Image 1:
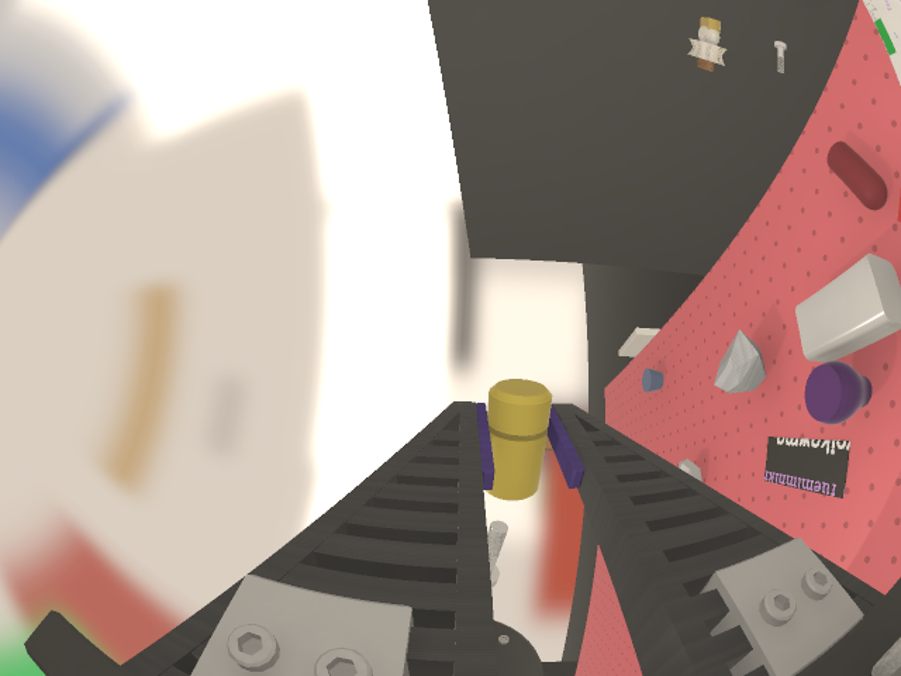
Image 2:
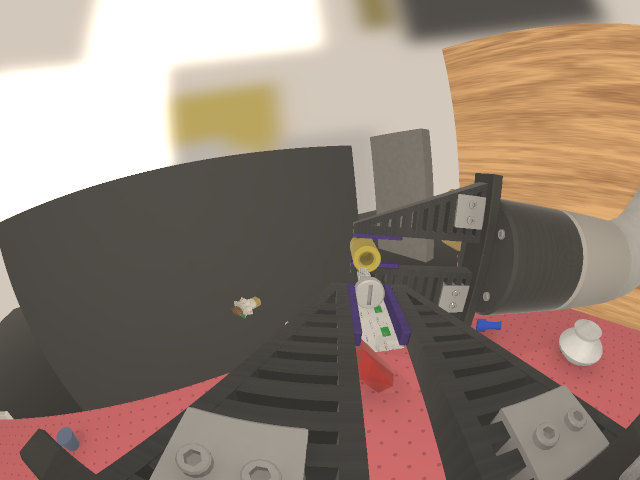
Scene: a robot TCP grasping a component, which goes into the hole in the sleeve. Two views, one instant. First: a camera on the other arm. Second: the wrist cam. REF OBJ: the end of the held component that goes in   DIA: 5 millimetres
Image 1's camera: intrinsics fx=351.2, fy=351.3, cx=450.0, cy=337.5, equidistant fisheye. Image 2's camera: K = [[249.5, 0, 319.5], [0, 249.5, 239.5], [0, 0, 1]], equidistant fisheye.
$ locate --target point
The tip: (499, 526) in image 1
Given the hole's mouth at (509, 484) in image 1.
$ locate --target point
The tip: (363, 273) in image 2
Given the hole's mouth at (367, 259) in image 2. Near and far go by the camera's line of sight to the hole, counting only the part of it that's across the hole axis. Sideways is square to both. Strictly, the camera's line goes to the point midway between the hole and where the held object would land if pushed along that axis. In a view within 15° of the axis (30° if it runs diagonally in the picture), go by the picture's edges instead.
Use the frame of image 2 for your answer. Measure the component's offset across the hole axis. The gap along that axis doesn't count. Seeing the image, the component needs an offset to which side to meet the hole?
The right
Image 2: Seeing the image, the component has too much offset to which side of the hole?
The left
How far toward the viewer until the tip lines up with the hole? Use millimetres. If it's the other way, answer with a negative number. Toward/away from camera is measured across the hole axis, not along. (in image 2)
-1.8
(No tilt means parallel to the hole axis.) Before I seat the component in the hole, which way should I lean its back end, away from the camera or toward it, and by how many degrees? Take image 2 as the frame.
Away from the camera, by 7 degrees.
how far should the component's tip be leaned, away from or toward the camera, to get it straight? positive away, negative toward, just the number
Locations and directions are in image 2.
-7°
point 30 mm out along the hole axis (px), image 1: (496, 569)
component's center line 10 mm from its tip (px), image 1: (491, 550)
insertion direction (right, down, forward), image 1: [0.03, -0.98, -0.20]
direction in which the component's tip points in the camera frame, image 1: [0.15, -0.96, -0.24]
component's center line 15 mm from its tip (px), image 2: (366, 285)
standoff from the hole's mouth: 16.6 mm
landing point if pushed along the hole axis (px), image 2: (358, 258)
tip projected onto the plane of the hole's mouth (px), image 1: (506, 475)
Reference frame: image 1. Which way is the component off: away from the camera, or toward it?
away
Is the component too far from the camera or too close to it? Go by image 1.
Too far from the camera, by 3.7 mm.
